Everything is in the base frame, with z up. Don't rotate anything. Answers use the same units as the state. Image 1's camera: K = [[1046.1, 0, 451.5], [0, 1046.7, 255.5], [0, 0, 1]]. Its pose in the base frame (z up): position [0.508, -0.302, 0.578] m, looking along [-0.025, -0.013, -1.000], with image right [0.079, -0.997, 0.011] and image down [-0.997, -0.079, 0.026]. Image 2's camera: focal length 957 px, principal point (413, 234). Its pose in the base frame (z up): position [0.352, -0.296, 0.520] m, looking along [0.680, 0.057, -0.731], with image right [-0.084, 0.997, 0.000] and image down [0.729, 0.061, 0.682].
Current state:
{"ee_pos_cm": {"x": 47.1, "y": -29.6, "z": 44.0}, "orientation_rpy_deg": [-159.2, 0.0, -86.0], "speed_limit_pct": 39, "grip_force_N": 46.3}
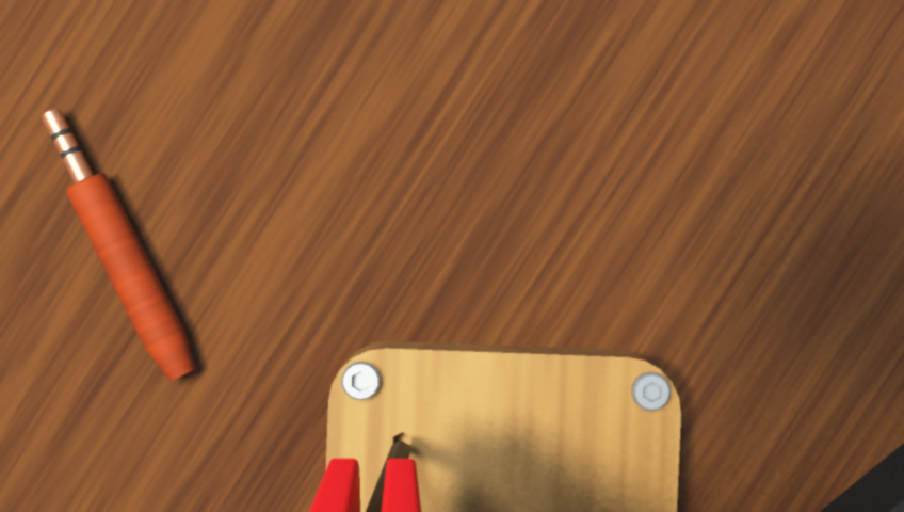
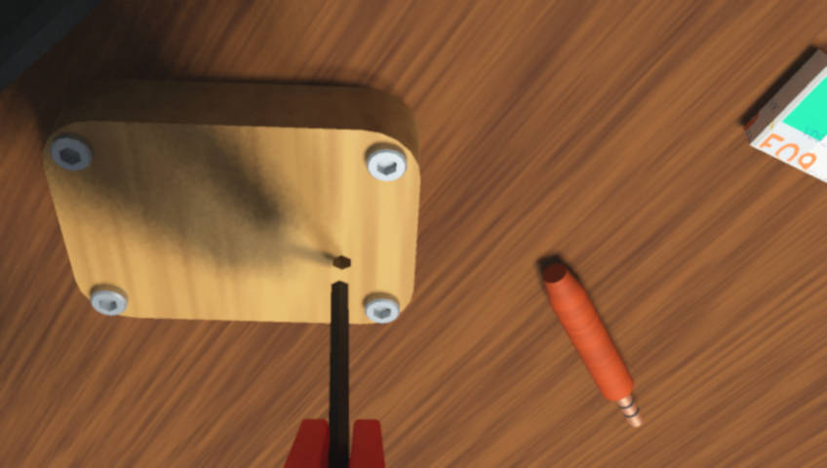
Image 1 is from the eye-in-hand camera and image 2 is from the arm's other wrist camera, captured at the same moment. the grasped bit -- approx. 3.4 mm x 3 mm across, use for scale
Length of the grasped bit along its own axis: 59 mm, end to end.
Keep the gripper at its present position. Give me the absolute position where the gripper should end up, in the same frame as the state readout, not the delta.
{"x": 47.1, "y": -29.6, "z": 44.0}

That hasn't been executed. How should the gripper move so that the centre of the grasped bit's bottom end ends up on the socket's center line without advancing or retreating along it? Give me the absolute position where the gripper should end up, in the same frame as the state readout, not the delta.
{"x": 47.1, "y": -29.6, "z": 44.0}
